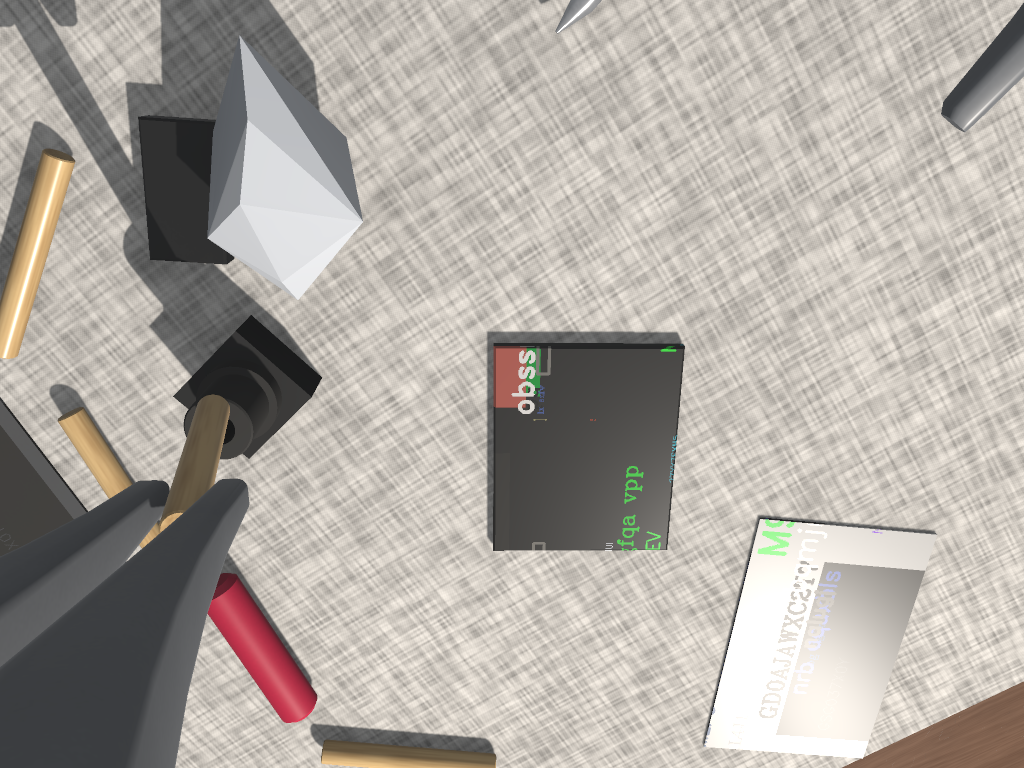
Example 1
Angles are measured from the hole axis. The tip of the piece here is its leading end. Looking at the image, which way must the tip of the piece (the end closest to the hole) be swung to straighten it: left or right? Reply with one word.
right
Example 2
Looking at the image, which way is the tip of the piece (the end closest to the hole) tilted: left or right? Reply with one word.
left
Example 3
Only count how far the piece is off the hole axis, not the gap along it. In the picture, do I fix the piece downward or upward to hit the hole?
Fix it downward in the picture.
